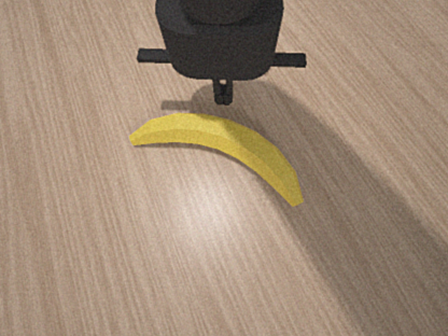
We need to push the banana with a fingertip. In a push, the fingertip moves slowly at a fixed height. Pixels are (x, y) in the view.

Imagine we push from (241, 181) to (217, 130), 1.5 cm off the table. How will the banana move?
It slides, and turns counterclockwise by about 20° (seen from above).
